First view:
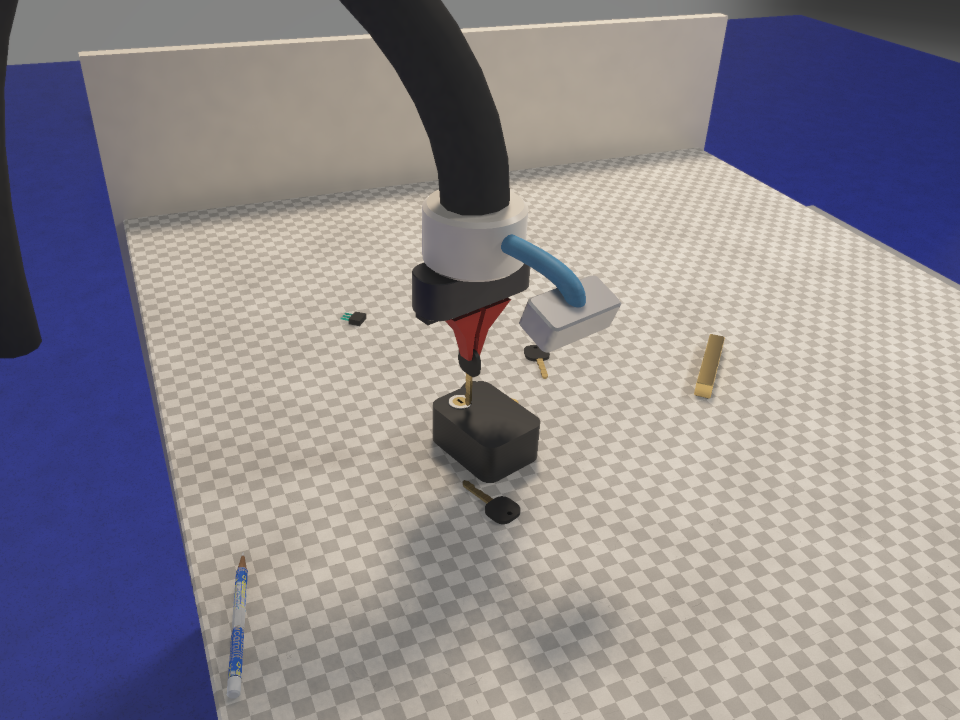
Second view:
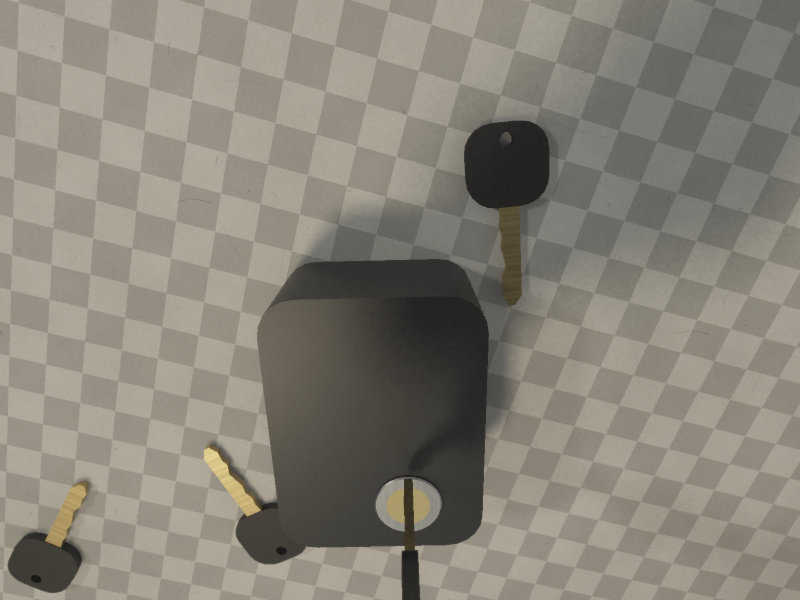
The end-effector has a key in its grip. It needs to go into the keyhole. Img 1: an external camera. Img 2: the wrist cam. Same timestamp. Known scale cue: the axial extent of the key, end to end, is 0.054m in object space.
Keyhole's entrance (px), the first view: (460, 401)
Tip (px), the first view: (467, 405)
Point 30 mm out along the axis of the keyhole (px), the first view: (460, 370)
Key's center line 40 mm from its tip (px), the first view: (469, 363)
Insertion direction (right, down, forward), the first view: [-0.03, 0.84, 0.54]
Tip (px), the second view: (408, 481)
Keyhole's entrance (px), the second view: (408, 505)
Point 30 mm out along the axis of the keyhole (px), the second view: (410, 599)
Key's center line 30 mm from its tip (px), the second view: (410, 573)
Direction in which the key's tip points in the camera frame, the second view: [0.00, -0.33, 0.94]
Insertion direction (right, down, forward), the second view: [0.00, -0.33, 0.94]
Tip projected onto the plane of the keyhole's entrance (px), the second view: (408, 476)
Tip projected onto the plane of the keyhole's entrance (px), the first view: (467, 407)

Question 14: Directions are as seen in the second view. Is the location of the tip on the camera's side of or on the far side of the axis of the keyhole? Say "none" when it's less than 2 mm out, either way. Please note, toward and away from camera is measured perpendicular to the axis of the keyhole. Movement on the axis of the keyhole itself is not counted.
Camera's side

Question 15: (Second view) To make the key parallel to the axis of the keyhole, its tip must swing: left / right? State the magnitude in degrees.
0°

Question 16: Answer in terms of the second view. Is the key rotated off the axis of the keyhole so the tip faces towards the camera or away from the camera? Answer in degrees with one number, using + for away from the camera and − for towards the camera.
0
